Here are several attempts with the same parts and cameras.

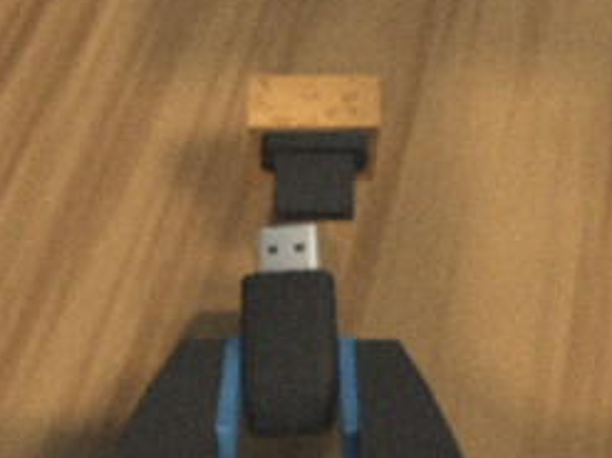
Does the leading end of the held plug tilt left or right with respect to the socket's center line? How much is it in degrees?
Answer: left, 2°

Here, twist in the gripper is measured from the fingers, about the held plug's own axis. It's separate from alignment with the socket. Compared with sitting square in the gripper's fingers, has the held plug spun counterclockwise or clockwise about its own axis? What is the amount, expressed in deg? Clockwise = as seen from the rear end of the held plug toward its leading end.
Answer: counterclockwise, 5°

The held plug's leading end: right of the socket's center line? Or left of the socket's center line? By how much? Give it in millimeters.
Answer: left, 3.6 mm

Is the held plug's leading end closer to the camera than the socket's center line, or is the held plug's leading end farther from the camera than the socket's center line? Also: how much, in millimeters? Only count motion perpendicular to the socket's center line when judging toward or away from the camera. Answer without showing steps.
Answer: closer, 1.0 mm

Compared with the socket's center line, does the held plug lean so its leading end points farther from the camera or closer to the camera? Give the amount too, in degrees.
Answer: farther, 2°

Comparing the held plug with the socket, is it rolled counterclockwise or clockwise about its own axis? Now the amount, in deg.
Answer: counterclockwise, 5°

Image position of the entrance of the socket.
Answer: [313, 215]

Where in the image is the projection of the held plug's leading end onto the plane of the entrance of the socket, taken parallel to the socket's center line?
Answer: [287, 212]

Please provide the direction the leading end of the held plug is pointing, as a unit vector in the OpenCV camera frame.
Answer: [-0.03, -0.81, 0.58]

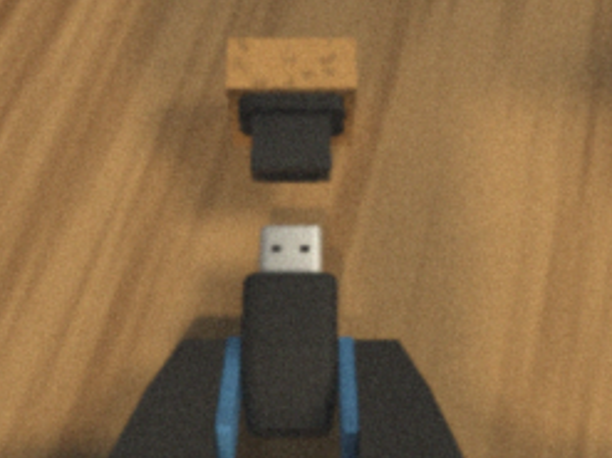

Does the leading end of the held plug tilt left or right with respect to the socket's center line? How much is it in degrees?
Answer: 0°

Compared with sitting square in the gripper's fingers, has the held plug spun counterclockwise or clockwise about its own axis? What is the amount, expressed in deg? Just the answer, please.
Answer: 0°

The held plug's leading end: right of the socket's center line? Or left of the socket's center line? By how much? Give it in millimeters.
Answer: 0.0 mm

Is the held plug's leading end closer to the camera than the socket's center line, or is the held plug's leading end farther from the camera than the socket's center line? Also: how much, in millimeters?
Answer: 0.0 mm

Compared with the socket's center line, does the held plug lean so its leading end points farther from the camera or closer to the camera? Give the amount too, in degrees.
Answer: 0°

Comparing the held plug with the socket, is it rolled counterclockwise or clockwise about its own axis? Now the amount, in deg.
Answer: 0°

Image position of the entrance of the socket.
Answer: [291, 175]

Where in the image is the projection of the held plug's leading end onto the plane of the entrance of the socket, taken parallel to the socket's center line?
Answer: [291, 175]

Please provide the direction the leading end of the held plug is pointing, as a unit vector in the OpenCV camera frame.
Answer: [0.00, -0.83, 0.56]

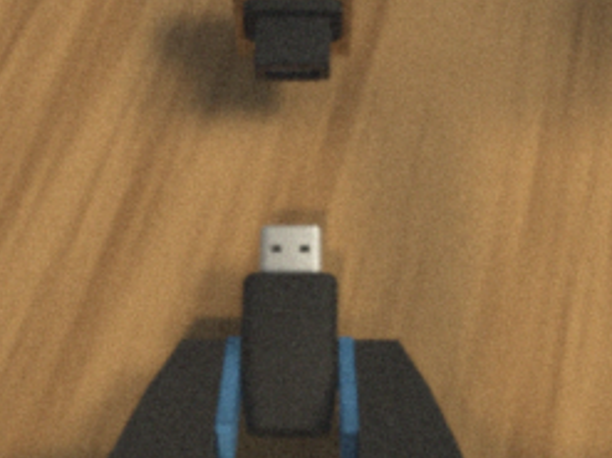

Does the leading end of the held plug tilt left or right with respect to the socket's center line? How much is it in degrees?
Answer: 0°

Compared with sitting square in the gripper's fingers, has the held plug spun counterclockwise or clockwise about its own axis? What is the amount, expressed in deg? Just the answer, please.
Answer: 0°

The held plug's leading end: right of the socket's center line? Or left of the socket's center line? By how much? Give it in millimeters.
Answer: 0.0 mm

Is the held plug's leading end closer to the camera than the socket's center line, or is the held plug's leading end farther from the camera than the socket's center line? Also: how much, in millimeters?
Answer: 0.0 mm

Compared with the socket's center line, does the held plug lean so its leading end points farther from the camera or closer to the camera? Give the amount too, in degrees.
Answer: 0°

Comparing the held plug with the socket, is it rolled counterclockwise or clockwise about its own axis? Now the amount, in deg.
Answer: 0°

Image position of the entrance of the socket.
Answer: [292, 73]

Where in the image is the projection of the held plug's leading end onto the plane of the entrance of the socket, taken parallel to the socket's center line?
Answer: [292, 73]

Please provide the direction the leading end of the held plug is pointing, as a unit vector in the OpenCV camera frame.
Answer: [0.00, -0.83, 0.56]

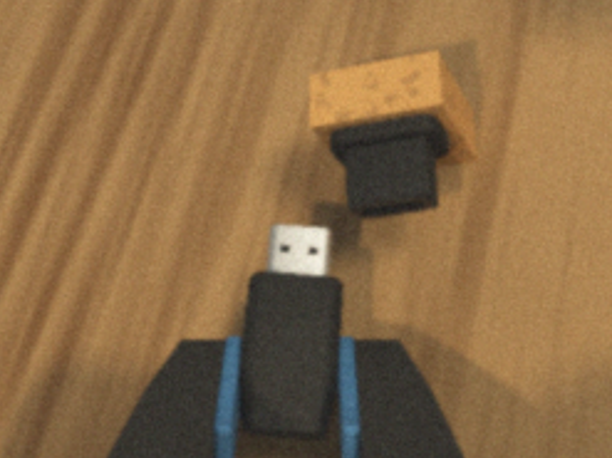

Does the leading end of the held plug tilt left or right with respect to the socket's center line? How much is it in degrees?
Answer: right, 5°

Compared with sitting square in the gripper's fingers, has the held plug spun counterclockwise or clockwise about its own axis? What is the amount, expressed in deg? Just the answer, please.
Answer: 0°

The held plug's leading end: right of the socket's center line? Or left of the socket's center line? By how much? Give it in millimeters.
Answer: left, 12.1 mm

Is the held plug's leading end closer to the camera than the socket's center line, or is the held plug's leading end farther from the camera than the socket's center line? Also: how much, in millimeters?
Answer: farther, 4.9 mm

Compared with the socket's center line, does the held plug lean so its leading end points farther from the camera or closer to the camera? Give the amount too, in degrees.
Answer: closer, 1°

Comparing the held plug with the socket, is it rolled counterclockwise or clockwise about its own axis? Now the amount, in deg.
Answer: clockwise, 22°

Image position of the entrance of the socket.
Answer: [392, 208]

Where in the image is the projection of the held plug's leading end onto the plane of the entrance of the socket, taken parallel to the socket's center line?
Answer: [301, 223]

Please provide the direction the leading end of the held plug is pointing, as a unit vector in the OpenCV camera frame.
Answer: [0.08, -0.84, 0.53]

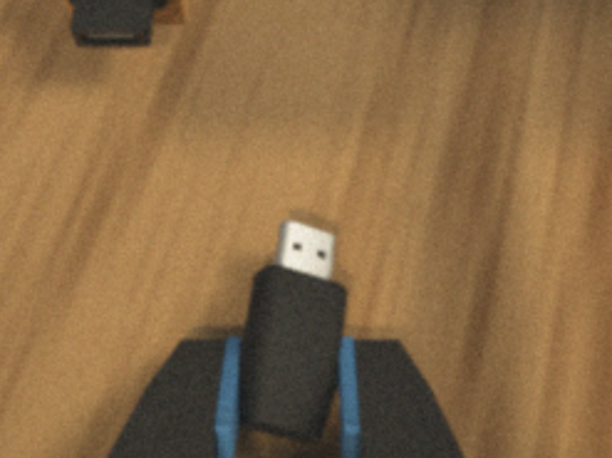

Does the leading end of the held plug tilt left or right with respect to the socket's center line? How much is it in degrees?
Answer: right, 8°

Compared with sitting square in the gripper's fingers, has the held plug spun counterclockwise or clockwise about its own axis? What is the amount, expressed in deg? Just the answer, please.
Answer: clockwise, 27°

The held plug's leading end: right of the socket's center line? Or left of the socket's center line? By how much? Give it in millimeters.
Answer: right, 29.0 mm

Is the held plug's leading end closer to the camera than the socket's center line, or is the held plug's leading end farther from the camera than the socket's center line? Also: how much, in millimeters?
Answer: farther, 0.9 mm

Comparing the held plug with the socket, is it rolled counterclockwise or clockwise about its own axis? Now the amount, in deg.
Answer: clockwise, 27°

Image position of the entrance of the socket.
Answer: [110, 39]

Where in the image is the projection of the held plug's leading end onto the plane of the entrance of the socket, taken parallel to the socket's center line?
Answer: [308, 53]

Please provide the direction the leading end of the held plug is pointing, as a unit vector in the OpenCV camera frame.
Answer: [0.13, -0.82, 0.56]

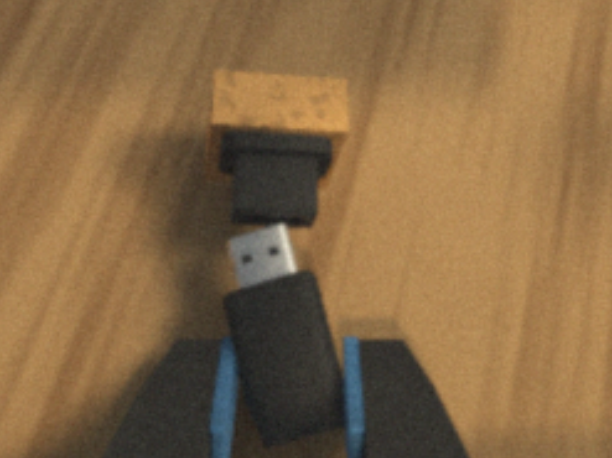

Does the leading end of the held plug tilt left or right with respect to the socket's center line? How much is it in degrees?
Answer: left, 15°

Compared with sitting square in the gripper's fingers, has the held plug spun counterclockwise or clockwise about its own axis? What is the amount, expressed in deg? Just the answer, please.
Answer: counterclockwise, 8°

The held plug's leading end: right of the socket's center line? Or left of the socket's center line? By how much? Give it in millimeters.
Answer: left, 2.3 mm

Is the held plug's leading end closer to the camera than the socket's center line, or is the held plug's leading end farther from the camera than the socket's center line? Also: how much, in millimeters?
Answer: farther, 1.4 mm

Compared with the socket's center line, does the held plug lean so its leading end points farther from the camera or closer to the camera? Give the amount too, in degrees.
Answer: closer, 7°

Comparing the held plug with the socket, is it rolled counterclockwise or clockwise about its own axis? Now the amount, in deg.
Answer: counterclockwise, 17°

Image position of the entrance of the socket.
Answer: [273, 220]

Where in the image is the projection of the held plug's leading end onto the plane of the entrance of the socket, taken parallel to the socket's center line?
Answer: [256, 224]

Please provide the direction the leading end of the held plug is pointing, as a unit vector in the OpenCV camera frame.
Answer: [-0.26, -0.87, 0.43]

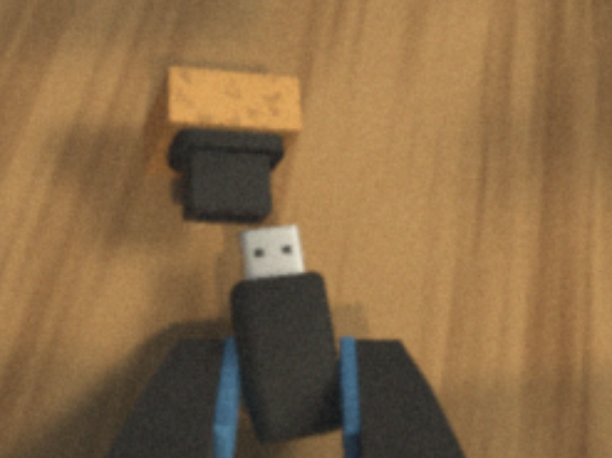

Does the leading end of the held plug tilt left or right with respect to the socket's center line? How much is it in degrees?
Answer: left, 6°

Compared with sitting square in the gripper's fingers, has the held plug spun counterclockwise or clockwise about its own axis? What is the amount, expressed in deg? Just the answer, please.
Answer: clockwise, 10°

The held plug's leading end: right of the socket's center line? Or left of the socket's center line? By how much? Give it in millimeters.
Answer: right, 5.2 mm

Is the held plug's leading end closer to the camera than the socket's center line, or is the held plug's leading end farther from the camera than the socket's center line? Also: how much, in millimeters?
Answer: farther, 1.4 mm

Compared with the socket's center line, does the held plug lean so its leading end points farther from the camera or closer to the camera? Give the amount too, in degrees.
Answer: closer, 2°

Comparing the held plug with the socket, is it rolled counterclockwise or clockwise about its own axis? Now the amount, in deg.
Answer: counterclockwise, 8°

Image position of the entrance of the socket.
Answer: [227, 217]

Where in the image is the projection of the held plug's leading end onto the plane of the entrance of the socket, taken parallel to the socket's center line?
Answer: [267, 218]

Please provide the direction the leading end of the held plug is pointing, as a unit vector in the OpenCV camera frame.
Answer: [-0.17, -0.86, 0.49]

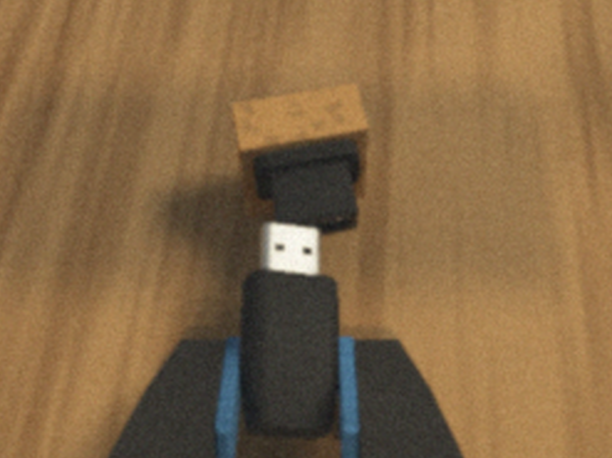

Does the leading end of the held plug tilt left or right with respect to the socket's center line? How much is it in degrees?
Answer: right, 11°

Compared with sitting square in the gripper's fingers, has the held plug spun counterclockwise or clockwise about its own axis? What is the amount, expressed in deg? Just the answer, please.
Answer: clockwise, 19°

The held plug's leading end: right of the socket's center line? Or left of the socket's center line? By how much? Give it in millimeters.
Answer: left, 3.8 mm

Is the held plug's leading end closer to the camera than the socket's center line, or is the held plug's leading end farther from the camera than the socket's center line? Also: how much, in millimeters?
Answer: closer, 2.9 mm

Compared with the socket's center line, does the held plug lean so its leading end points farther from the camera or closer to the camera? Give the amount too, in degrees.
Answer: closer, 7°

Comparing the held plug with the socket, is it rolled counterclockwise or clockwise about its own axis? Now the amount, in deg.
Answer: clockwise, 19°

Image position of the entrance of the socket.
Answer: [319, 227]

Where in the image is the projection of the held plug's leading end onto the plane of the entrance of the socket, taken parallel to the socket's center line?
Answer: [289, 223]

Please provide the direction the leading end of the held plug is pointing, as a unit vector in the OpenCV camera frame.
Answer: [0.00, -0.83, 0.56]
